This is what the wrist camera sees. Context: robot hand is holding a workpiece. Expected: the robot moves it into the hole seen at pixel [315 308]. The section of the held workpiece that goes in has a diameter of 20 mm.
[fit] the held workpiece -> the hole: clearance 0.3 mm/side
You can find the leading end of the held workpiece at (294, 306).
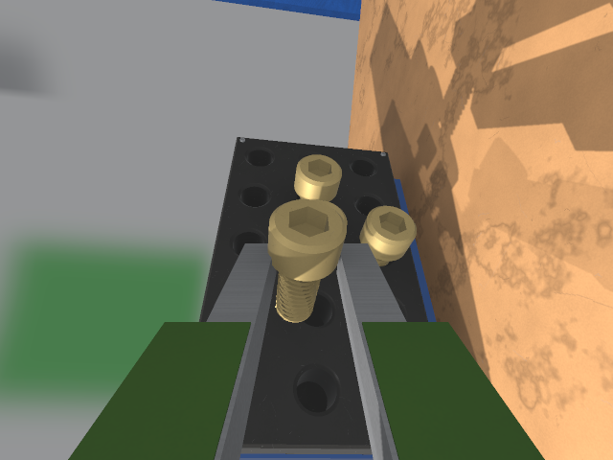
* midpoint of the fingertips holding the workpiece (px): (306, 258)
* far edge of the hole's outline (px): (319, 293)
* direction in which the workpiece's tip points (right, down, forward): [-0.12, 0.71, 0.69]
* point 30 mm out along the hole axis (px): (324, 283)
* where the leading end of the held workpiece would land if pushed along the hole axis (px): (291, 319)
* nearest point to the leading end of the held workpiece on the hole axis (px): (320, 294)
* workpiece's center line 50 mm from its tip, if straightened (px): (306, 253)
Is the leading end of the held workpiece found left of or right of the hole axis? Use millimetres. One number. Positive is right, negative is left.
-11.5
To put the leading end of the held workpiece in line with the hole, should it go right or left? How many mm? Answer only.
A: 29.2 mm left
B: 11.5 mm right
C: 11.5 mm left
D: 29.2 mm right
B
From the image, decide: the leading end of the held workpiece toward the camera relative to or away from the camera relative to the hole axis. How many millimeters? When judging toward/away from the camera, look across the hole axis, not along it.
toward, 11.1 mm
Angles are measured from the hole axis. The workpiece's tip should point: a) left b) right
a
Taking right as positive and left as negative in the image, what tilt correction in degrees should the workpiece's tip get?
-2°
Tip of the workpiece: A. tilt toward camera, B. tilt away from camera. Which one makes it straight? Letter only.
B
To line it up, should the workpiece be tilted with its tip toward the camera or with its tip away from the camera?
Tilt it 8° with its tip away from the camera.
